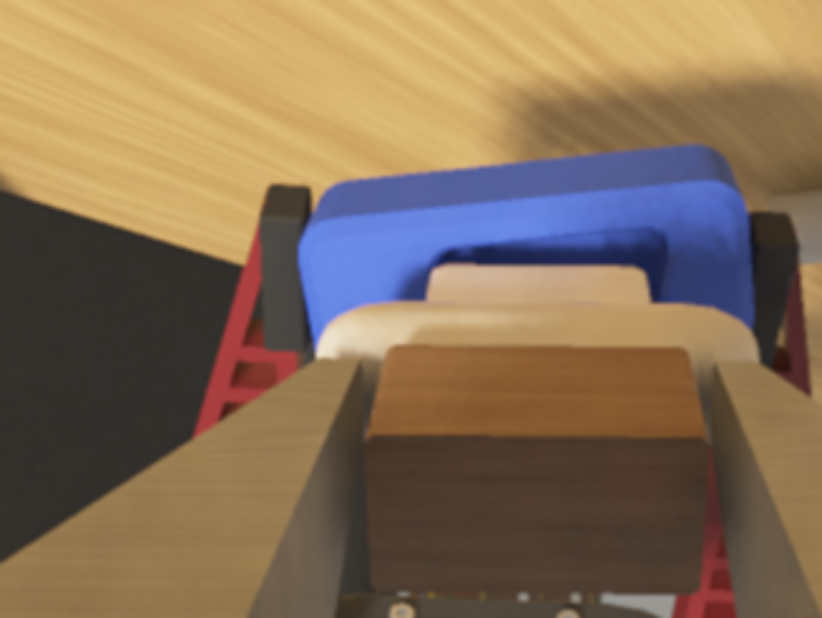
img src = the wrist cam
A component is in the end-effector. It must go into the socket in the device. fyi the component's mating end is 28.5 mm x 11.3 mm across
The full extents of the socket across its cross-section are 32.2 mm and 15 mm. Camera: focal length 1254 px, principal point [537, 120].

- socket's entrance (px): [555, 291]
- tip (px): [538, 302]
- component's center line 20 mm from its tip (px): [537, 380]
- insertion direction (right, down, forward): [0.00, -0.33, 0.94]
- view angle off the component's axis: 28°
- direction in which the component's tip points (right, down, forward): [0.00, -0.33, 0.94]
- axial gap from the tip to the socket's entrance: 3.3 mm
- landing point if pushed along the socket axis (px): [538, 290]
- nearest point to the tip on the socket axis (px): [555, 302]
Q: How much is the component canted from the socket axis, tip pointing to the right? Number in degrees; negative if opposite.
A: 0
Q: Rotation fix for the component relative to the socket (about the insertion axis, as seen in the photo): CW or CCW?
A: CCW
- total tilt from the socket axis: 0°
